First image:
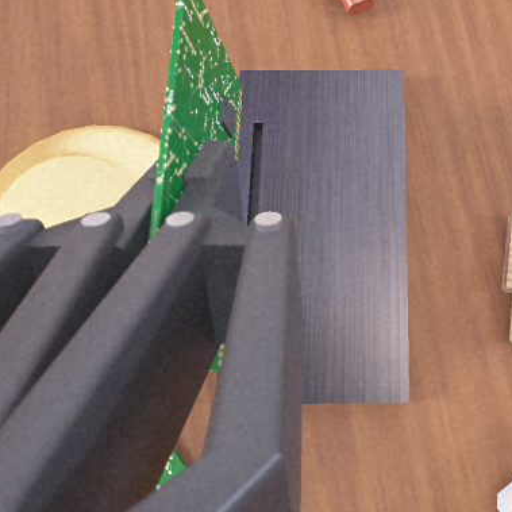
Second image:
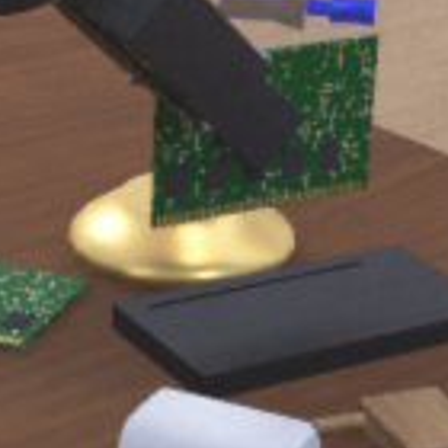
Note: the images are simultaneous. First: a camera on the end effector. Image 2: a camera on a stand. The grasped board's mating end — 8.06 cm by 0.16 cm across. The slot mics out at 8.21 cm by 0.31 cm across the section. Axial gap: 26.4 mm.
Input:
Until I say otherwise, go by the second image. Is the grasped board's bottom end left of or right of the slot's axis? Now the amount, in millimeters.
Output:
0.1 mm left
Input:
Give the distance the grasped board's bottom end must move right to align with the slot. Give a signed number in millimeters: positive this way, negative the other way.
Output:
0.1
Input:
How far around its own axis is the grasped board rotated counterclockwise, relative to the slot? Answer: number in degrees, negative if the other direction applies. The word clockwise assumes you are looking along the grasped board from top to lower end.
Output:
0.0
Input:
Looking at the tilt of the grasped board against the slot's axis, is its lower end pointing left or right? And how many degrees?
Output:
0.4° left
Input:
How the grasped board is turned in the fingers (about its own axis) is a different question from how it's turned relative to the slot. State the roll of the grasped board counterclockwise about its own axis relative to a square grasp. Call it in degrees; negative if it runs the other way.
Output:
0.0
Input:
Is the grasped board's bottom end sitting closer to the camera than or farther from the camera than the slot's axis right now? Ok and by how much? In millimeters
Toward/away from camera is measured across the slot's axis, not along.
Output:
0.1 mm closer
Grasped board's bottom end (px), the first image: (230, 219)
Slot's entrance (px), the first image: (250, 240)
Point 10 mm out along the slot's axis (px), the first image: (243, 232)
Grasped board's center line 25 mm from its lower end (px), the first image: (205, 191)
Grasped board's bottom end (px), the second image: (261, 208)
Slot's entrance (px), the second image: (258, 283)
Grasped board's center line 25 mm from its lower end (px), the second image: (266, 135)
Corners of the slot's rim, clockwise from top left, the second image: (146, 304), (358, 260), (363, 263), (150, 308)
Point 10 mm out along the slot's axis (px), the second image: (259, 255)
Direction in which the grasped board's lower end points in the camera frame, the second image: [-0.08, 0.92, 0.38]
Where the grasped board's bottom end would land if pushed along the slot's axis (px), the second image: (257, 283)
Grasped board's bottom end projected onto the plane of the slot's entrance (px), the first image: (250, 240)
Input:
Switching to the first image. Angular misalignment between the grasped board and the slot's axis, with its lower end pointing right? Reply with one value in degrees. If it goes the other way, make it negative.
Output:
-0.3
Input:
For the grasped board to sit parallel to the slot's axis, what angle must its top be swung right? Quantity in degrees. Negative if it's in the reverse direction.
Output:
-0.3
